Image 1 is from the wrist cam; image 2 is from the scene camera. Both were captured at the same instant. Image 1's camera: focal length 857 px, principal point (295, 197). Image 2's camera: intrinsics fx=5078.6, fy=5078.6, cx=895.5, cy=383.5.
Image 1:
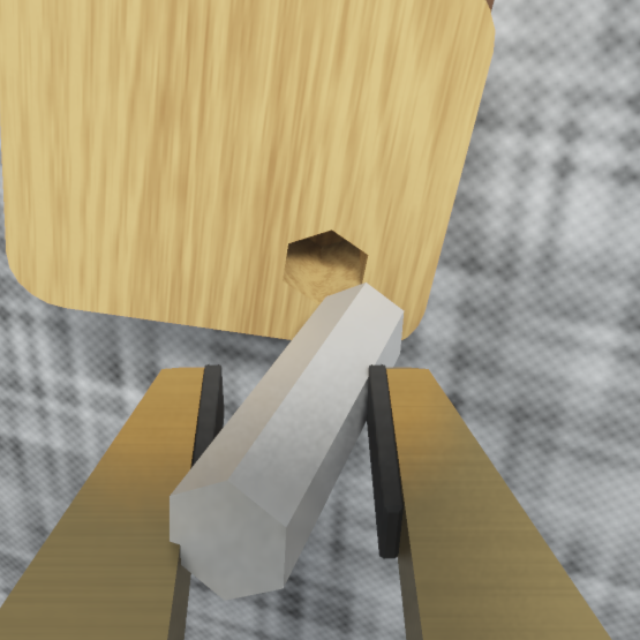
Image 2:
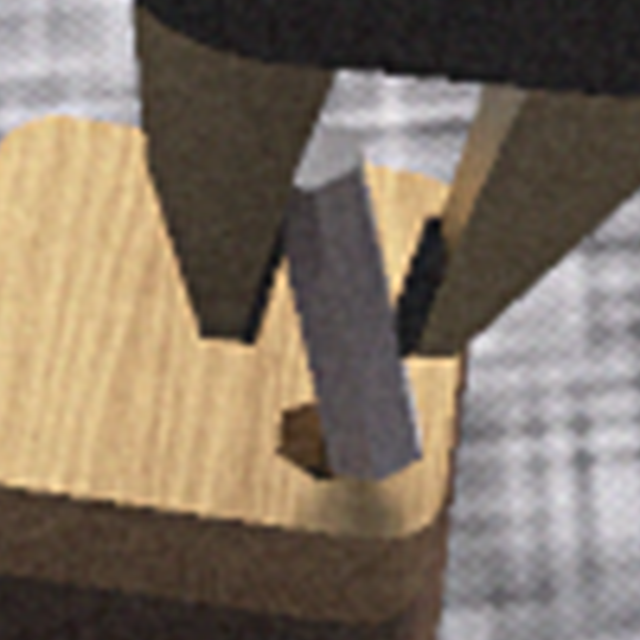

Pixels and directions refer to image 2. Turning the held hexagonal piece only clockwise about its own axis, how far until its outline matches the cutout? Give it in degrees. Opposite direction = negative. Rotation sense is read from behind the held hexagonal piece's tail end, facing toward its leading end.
7
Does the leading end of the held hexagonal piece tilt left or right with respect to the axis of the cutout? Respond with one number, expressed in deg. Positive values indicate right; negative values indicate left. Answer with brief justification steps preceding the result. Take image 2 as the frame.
Leading end at (376, 447)
30 mm back along its center line: (336, 265)
If it were straight, that would be at (408, 304)
The difference has a component of 79.5 px left
At about 8.5 px/mm, that's 79.5 / 8.5 = 9.4 mm
Its tail end leans asin(9.4 / 30) = 18° that way, so its leading end points right
Answer: 18
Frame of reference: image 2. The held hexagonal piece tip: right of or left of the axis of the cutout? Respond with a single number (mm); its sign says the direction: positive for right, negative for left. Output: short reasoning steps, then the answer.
Leading end at (376, 447), cutout at (324, 438)
Gap along the axis ≈ 6.1 mm
Pushed straight in, it lands at (370, 475)
Its miss has a component of 52.6 px right
Scale that way ≈ 8.12 px/mm
Offset = 52.6 / 8.12 = 6.5 mm
Answer: 6.5
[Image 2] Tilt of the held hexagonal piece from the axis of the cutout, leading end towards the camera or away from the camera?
Towards
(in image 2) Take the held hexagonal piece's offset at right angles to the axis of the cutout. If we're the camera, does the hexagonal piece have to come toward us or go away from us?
away from us
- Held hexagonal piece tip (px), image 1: (362, 325)
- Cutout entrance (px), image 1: (324, 268)
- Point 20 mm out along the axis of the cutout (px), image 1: (320, 361)
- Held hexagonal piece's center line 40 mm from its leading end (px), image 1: (256, 492)
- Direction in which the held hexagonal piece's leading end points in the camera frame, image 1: [0.33, -0.27, 0.91]
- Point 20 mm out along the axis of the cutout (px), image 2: (344, 345)
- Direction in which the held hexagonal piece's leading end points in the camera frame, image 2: [0.09, 0.73, 0.68]
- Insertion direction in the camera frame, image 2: [-0.21, 0.57, 0.79]
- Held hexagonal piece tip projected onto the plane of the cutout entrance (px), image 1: (362, 298)
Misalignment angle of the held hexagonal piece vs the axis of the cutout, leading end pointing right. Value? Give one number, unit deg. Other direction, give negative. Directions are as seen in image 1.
16
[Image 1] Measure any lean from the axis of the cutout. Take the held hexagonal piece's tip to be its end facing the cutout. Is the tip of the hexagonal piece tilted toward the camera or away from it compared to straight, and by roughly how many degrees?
Away from the camera, 13°
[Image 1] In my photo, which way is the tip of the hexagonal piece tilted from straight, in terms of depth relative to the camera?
Away from the camera
